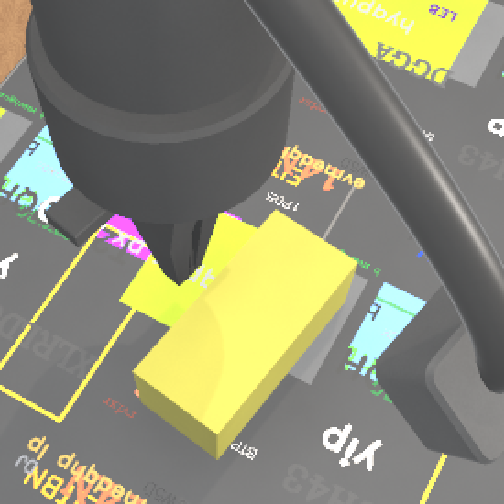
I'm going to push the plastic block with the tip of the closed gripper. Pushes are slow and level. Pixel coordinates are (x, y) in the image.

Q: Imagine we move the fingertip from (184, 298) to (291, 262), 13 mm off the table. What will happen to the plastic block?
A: It slides, and turns clockwise by about 20° (seen from above).
